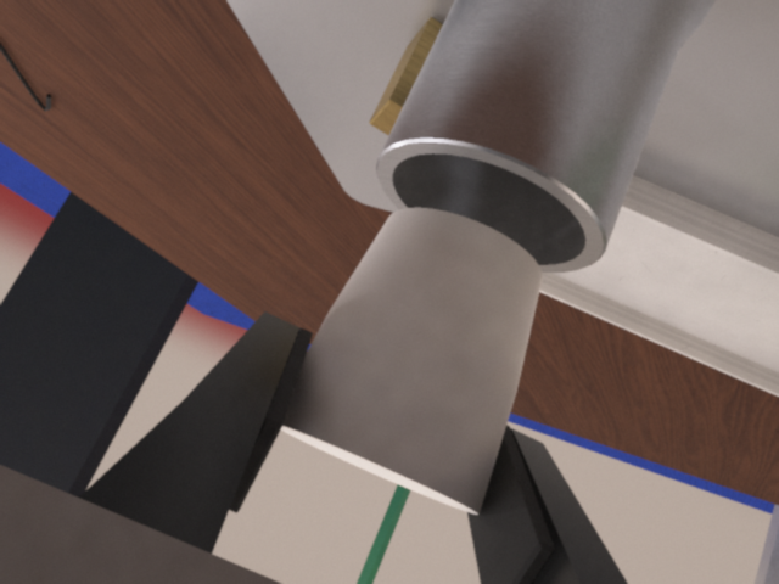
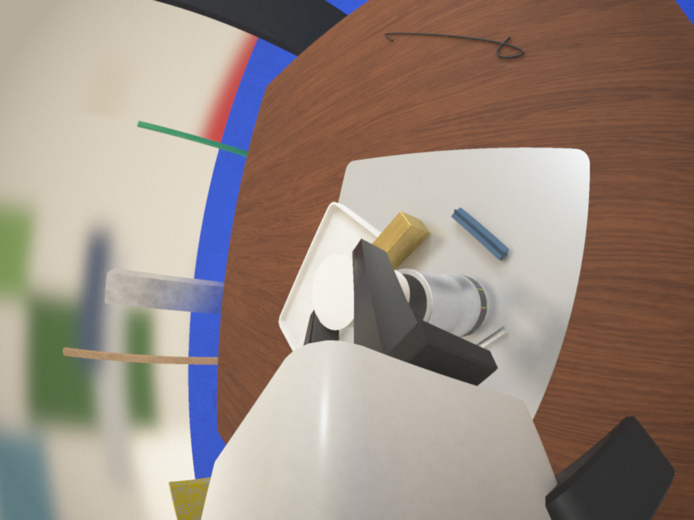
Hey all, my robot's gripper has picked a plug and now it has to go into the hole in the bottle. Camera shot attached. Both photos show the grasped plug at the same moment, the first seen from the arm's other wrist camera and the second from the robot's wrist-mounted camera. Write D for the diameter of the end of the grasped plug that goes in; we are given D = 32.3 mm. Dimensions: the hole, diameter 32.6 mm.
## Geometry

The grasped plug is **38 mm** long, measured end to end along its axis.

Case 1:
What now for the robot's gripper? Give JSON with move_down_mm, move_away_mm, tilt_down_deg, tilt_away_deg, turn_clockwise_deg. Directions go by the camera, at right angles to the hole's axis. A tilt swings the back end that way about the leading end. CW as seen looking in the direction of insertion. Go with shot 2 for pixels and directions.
{"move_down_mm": 4.2, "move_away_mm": -5.2, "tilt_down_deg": -1, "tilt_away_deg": 1, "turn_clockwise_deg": 0}
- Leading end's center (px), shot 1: (462,253)
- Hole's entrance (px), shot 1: (485,214)
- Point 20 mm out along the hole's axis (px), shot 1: (438,325)
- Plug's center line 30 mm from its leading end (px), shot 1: (393,418)
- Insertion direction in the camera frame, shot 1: [0.40, -0.88, 0.26]
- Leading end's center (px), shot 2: (389,295)
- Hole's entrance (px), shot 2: (401,303)
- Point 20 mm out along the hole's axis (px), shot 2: (376,302)
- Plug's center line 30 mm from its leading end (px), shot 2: (347,292)
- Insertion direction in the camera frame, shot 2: [0.75, 0.13, 0.65]
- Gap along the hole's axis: 5.1 mm
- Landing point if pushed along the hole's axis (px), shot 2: (394,295)
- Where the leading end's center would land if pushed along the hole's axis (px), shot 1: (473,227)

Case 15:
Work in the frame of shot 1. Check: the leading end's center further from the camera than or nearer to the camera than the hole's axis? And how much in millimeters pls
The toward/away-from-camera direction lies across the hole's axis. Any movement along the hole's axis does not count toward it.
Further, 6.6 mm

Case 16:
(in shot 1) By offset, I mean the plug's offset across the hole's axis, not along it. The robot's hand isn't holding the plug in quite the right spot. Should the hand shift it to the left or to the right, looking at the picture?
It should shift it to the right.

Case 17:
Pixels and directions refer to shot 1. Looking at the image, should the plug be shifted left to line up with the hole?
No
